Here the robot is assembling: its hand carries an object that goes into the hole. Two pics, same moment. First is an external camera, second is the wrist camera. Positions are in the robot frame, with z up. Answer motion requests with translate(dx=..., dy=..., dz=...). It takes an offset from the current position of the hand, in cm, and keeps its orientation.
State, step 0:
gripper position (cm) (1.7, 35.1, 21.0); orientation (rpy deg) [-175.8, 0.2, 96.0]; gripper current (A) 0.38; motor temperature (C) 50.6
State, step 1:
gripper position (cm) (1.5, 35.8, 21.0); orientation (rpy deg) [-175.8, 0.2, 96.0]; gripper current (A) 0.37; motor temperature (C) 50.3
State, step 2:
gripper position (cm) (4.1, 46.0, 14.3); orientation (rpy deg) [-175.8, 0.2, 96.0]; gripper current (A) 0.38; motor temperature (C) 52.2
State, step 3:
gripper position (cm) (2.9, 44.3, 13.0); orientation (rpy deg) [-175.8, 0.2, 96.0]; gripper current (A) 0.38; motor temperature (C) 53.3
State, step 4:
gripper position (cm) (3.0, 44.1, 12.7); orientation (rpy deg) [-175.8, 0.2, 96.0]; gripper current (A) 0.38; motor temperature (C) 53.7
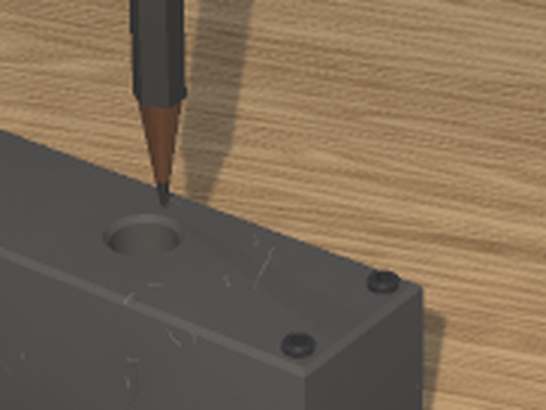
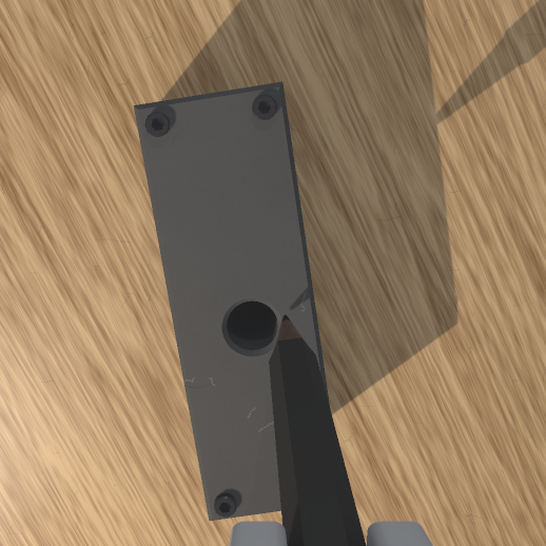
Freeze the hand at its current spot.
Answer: translate(dx=0.0, dy=0.0, dz=0.0)
